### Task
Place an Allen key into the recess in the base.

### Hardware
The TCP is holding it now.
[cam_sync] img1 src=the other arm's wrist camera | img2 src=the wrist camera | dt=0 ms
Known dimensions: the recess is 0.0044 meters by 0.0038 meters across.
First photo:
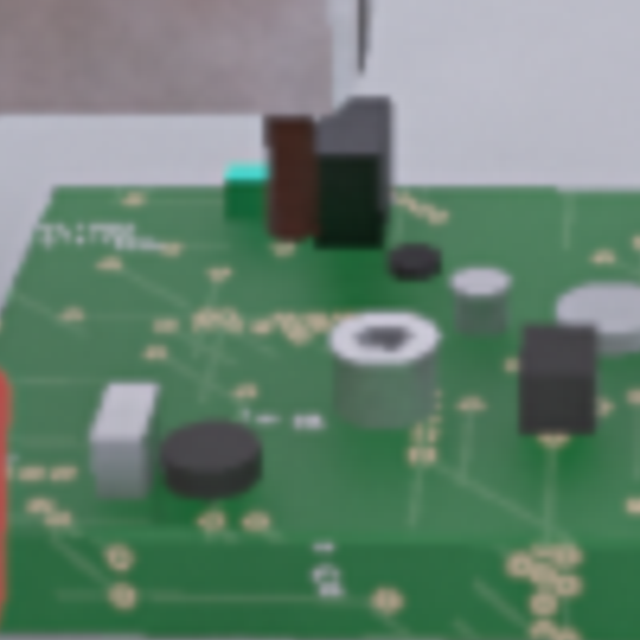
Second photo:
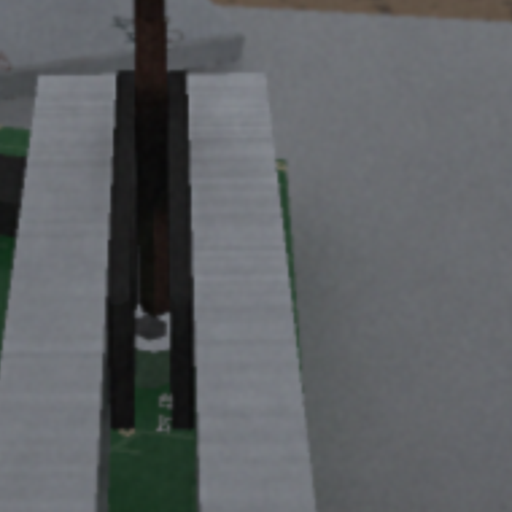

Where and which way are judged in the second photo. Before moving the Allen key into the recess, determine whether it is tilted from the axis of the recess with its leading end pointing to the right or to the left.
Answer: right
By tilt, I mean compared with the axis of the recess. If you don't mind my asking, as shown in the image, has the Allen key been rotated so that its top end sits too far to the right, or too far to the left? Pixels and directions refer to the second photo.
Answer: Its top end sits 8° too far to the left.
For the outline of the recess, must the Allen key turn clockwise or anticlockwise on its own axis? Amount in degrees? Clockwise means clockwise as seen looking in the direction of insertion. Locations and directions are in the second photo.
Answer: Can't tell exactly from this view: probably between 10 degrees clockwise and 19 degrees anticlockwise. I'd look again from closer, or from another side.
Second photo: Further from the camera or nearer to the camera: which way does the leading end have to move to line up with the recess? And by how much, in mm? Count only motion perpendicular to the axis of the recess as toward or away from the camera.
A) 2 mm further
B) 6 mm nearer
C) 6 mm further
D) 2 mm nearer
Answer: C
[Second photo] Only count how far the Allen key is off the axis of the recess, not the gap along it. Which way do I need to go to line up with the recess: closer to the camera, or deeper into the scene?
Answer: Deeper into the scene.
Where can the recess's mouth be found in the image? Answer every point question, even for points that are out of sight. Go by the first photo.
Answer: (383, 337)
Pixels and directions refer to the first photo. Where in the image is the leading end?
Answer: (292, 236)
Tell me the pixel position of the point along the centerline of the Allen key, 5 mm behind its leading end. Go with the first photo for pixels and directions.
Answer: (290, 166)
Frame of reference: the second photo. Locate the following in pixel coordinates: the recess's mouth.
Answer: (149, 327)
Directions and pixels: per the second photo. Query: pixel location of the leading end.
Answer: (155, 308)
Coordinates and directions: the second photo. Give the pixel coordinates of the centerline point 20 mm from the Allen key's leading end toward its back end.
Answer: (152, 146)
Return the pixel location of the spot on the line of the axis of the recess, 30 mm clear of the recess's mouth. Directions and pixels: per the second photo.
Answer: (183, 96)
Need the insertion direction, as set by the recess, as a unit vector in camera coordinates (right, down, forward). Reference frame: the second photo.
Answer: [-0.11, 0.89, 0.43]
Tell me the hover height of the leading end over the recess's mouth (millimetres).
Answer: 8
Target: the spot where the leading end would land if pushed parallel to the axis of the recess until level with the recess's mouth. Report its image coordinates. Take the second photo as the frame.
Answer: (147, 365)
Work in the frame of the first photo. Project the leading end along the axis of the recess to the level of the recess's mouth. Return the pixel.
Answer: (298, 336)
